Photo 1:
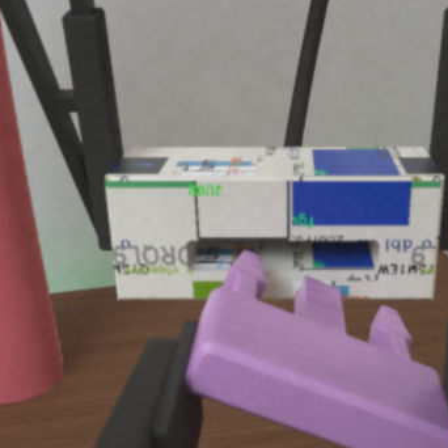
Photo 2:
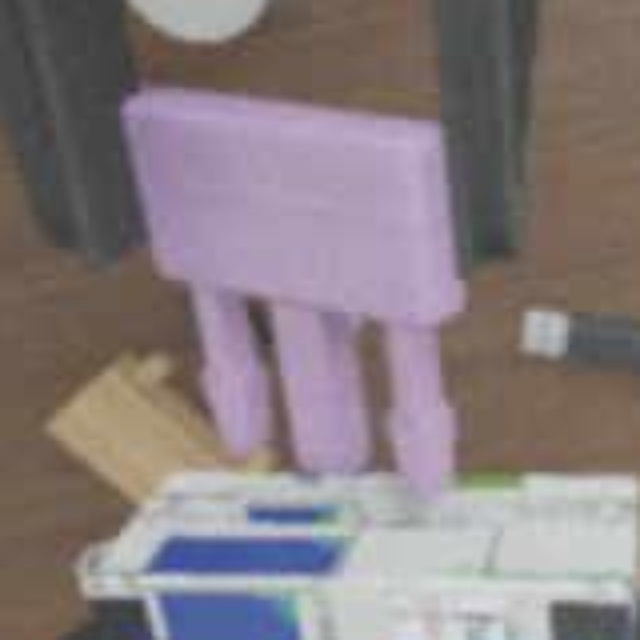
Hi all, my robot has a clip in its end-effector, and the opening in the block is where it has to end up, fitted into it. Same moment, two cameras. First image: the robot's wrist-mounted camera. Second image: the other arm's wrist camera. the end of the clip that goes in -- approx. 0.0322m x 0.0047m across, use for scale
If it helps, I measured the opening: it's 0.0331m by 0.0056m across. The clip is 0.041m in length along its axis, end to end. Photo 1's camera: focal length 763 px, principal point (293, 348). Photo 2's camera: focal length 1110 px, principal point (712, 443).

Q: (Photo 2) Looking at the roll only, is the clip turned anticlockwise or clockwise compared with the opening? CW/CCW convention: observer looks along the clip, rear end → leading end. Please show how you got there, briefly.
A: Across its leading end, its midline runs from (238, 440) to (441, 492)
Matched to the opening, that would run from (210, 464) to (460, 467)
So it's rolled about 23° clockwise
Answer: Clockwise
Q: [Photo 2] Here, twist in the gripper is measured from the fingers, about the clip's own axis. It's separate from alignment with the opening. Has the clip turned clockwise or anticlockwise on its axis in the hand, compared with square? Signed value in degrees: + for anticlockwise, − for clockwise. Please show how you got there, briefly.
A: Across its leading end, its midline runs from (238, 440) to (441, 492)
Square in the fingers, that would run from (210, 464) to (460, 467)
So it's rolled about 23° clockwise
Answer: -23
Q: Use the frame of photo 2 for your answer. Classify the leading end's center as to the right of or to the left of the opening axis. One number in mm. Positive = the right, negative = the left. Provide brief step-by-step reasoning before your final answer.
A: Leading end at (336, 465), opening at (376, 510)
Gap along the axis ≈ 2.4 mm
Pushed straight in, it lands at (338, 483)
Its miss has a component of 33.3 px to the left
Scale that way ≈ 9.07 px/mm
Offset = 33.3 / 9.07 = 3.7 mm
Answer: -3.7
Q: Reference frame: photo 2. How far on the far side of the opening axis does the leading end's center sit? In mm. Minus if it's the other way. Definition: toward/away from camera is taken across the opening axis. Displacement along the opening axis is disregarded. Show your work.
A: Photo 2: leading end at (336, 465), opening at (376, 510)
Photo 1: leading end at (317, 292), opening at (282, 255)
Let g be the gap along the axis, d the offset away from photo 2's camera, and s the offset to the right in photo 2
s ≈ -3.7 mm
In photo 2 it looks 5.9 mm out along the axis: 0.85 g + 0.52 d + 0.01 s = 5.9
In photo 1 it looks 6.1 mm out along the axis: 0.34 g + 0.88 d + 0.34 s = 6.1
Solving: g = 2.4 mm, d = 7.4 mm
Answer: 7.4
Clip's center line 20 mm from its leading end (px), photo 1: (320, 343)
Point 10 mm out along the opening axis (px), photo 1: (282, 276)
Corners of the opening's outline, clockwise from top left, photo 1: (185, 240), (379, 240), (378, 271), (187, 271)
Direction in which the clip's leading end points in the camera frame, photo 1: [0.00, -0.45, 0.89]
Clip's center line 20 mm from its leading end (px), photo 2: (310, 306)
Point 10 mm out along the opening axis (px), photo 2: (365, 433)
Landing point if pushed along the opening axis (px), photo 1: (316, 287)
